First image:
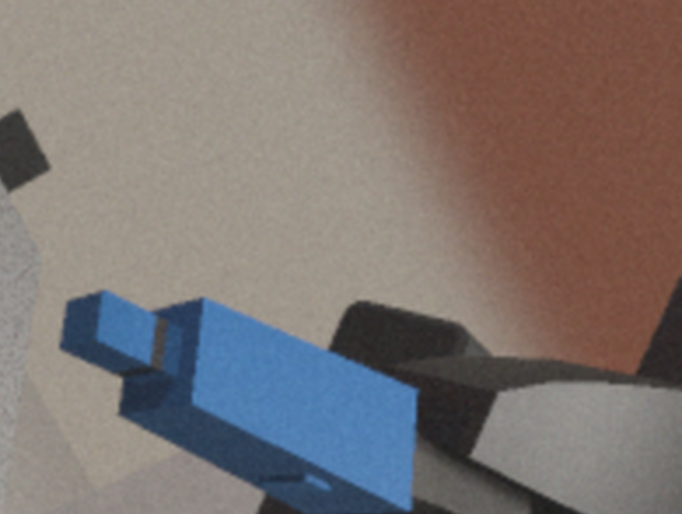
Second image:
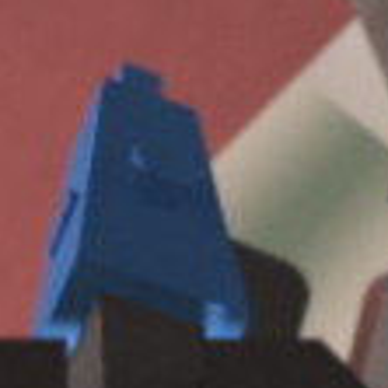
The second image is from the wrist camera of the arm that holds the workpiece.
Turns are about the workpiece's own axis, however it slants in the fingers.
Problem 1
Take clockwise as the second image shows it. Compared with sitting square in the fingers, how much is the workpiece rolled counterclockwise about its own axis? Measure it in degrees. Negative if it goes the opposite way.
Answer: -22
